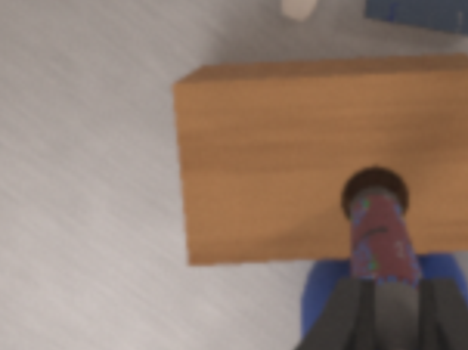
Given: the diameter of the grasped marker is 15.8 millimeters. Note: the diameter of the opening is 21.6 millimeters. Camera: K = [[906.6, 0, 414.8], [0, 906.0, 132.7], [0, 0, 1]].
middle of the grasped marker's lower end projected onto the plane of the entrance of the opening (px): (375, 210)
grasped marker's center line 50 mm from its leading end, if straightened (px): (379, 262)
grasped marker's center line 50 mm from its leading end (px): (381, 248)
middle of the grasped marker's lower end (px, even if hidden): (375, 211)
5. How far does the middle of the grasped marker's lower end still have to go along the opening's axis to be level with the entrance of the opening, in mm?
Can't tell exactly from nearly end-on: about 0 to 13 mm. A look from the side would settle it.
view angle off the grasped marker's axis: 11 deg
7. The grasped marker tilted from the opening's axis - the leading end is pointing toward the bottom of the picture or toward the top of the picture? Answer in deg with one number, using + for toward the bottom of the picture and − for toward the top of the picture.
+4
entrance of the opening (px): (375, 199)
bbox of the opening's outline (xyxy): [340, 166, 409, 232]
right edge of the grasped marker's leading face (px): (397, 211)
